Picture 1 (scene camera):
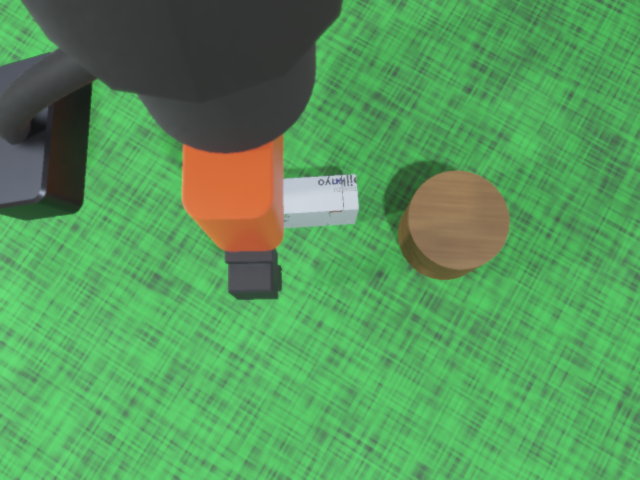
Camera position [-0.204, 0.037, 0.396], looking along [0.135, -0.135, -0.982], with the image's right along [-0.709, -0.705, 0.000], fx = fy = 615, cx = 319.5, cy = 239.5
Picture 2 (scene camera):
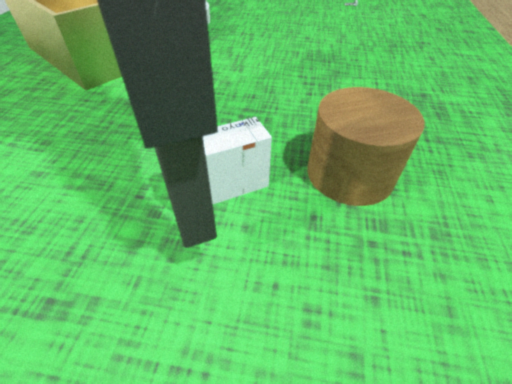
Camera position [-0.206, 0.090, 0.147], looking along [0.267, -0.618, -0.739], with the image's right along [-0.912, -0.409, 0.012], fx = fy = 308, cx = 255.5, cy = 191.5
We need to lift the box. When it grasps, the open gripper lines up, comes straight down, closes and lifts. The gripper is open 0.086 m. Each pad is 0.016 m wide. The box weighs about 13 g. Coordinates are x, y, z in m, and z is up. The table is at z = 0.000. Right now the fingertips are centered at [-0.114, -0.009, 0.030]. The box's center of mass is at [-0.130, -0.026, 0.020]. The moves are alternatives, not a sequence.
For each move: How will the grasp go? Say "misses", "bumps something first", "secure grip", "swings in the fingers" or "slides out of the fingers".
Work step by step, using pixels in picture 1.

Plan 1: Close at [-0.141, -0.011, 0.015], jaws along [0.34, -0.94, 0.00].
Open fingertips: [273, 294] and [331, 173]
Their height above the table: 0.015 m
Way in: clear.
The fingers overlap it by 0.025 m from their tips.
Width at the pads: 0.023 m
Once gripped, the pads press on it head-on.
Weight: about 13 g
Center of mass: [307, 203], 0.006 m horizontally from the middle of where it's gripped
The pads can hold that.
Answer: secure grip

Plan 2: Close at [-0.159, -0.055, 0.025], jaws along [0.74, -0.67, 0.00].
Open fingertips: [367, 135] and [378, 269]
Their height above the table: 0.025 m
Way in: clear.
Between the pads: nothing. They close 0.003 m to the side of it.
Answer: misses

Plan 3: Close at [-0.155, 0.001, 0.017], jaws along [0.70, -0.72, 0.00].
Open fingertips: [303, 330] and [305, 194]
Their height above the table: 0.017 m
Way in: a finger hits the box at [292, 178].
Answer: bumps something first
